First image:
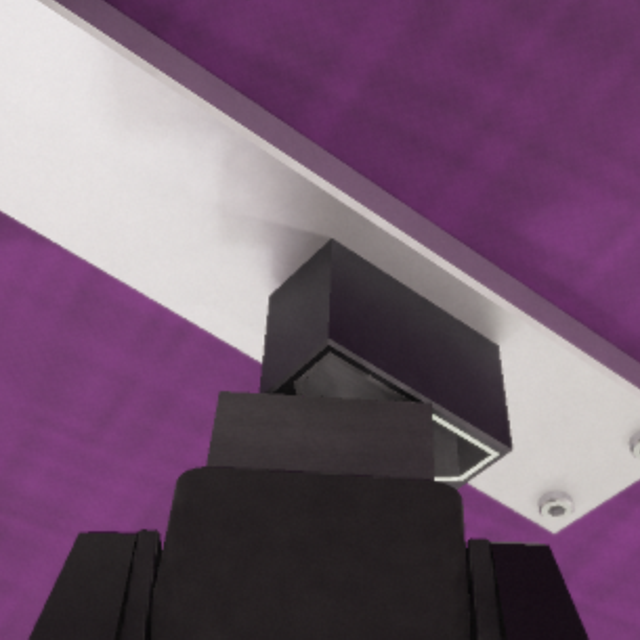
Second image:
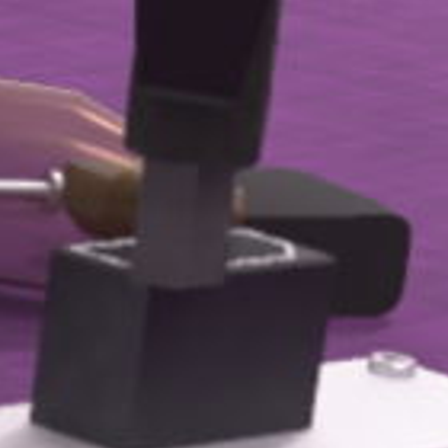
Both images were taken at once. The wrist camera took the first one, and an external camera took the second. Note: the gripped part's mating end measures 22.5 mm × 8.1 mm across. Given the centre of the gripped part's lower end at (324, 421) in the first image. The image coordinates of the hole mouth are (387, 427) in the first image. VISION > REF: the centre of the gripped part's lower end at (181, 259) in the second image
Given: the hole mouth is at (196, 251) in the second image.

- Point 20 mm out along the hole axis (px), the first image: (391, 592)

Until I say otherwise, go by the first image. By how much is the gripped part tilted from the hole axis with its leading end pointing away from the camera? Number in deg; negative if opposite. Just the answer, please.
1
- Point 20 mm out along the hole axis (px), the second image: (227, 35)
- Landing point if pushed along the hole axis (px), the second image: (180, 265)

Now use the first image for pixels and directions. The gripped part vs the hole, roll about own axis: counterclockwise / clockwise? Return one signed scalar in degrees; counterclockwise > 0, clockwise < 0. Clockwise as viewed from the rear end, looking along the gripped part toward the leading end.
38
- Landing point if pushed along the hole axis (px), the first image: (324, 418)
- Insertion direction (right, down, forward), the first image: [0.04, -0.57, 0.82]

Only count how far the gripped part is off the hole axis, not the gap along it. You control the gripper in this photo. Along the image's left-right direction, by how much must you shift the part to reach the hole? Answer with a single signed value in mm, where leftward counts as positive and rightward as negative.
-6.8 mm
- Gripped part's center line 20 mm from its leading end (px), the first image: (313, 583)

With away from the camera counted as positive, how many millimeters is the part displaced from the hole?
-1.3 mm

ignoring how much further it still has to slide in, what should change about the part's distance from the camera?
make it farther

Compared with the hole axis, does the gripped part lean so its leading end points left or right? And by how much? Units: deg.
Right, 1 deg
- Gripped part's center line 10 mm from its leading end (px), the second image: (194, 150)

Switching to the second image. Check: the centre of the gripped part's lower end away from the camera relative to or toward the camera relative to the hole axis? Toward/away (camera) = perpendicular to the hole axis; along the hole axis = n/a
Toward
